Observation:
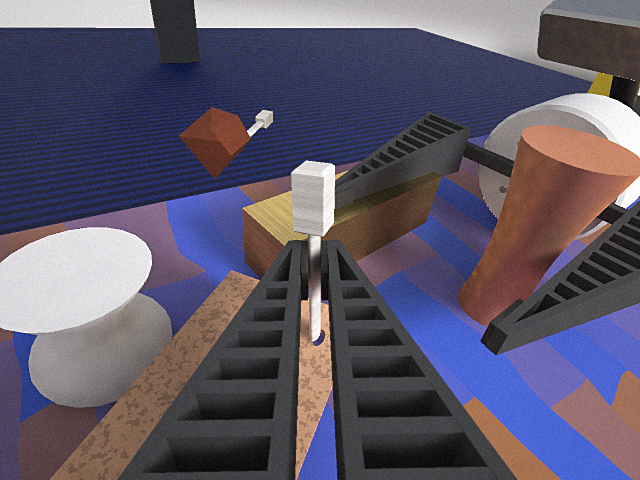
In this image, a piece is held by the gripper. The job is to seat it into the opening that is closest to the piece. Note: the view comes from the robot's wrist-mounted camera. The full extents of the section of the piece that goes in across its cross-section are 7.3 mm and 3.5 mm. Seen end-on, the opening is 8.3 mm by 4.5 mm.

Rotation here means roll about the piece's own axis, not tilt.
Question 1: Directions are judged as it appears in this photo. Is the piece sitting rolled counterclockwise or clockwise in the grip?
clockwise
